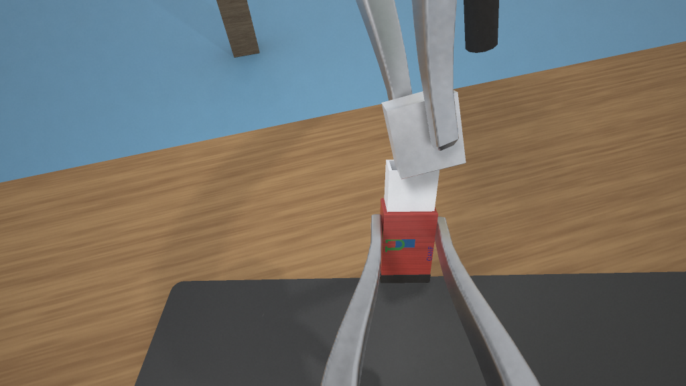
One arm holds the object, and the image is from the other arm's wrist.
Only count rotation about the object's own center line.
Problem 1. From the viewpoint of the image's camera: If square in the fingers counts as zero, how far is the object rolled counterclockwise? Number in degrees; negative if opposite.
-22
